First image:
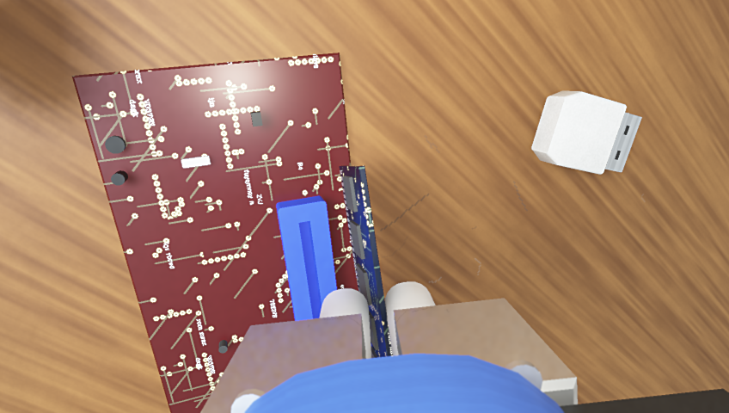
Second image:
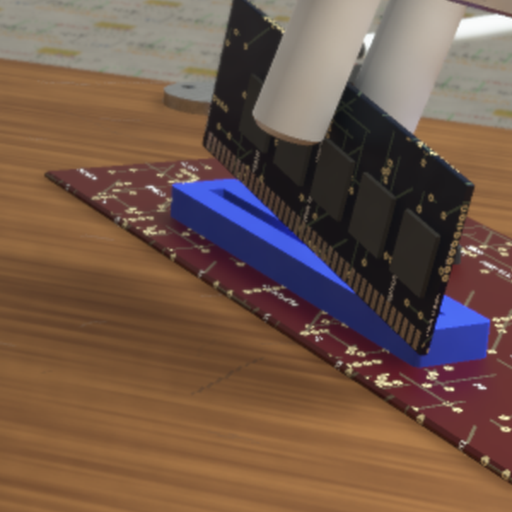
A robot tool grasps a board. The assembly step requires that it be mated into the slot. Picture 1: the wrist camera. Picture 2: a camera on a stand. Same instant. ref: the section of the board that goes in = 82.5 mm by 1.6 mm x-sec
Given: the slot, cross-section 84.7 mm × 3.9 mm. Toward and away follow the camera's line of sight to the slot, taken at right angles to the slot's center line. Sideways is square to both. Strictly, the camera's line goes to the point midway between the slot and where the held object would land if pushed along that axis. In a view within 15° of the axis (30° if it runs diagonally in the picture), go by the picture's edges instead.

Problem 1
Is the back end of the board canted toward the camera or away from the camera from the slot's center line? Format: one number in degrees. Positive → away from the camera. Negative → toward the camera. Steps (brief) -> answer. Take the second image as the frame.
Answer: If it were straight, the board would be seen about 73° from end-on
It's seen about 65° from end-on
Its back end leans 73 - 65 = 8° toward the camera, so its leading end points away from the camera
Answer: -8
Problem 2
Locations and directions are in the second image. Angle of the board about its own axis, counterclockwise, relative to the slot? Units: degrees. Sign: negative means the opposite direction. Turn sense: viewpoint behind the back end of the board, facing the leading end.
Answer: 1
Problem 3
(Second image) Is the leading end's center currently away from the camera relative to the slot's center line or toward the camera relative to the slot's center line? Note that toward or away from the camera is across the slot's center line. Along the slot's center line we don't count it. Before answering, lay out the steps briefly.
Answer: The second image: leading end at (305, 242), slot at (316, 246)
The first image: leading end at (359, 284), slot at (319, 329)
Let g be the gap along the axis, d the offset away from the second image's camera, and s the offset to the right in the second image
s ≈ -2.3 mm
In the second image it looks 0.6 mm out along the axis: 0.95 g + 0.3 d = 0.6
In the first image it looks 17.6 mm across the axis (right is positive): -0.66 d - 0.75 s = 17.6
Solving: g = 8.2 mm, d = -24.1 mm
Answer: Toward
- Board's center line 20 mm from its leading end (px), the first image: (373, 303)
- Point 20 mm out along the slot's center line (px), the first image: (331, 363)
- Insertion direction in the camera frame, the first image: [-0.28, -0.28, 0.92]
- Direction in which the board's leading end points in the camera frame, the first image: [-0.21, -0.09, 0.97]
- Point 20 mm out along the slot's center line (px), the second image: (325, 150)
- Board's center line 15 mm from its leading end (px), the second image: (322, 170)
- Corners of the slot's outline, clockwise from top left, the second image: (208, 189), (223, 188), (445, 314), (428, 316)
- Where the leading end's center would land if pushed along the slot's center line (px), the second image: (301, 284)
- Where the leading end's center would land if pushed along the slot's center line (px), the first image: (353, 274)
